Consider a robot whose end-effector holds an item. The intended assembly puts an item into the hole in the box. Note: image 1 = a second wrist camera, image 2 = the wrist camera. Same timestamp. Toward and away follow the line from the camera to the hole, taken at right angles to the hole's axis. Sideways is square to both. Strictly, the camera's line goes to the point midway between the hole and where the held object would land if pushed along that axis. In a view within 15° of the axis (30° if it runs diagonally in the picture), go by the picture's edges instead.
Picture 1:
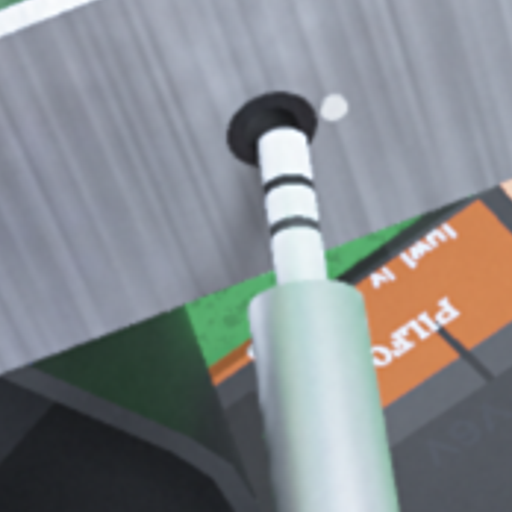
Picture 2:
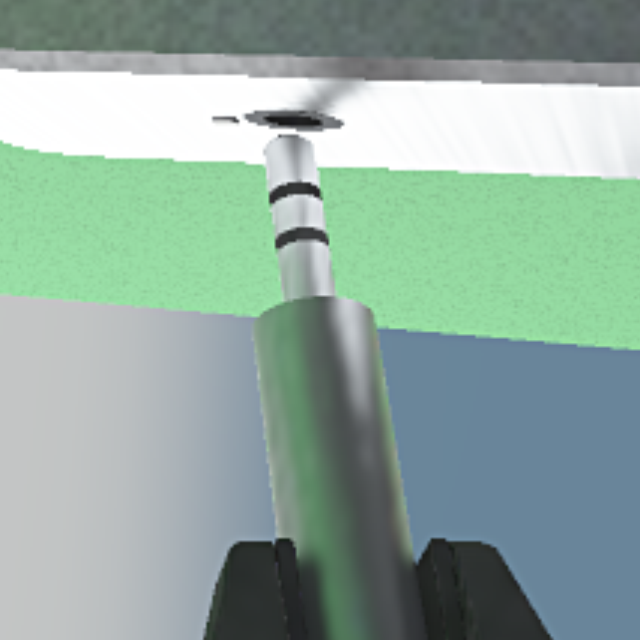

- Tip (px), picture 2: x=287, y=142
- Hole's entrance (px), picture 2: x=293, y=120
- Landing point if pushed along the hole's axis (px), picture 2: x=288, y=121
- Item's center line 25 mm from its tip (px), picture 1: x=327, y=455
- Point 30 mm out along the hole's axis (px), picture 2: x=267, y=566
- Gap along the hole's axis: 1.5 mm
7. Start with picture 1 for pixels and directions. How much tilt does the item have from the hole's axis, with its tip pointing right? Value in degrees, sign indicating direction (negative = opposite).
15
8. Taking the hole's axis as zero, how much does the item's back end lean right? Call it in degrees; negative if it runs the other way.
-15
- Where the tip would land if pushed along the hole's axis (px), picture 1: x=275, y=125
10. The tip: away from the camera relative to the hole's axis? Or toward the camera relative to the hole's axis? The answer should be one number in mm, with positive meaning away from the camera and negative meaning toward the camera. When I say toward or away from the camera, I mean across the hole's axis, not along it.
-0.3
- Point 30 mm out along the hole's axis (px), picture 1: x=408, y=411
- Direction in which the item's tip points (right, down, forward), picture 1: [0.00, -0.80, 0.60]
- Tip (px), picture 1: x=281, y=136
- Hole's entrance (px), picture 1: x=271, y=129
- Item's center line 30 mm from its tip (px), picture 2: x=347, y=563
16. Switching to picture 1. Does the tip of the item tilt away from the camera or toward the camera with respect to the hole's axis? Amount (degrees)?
Toward, 17°
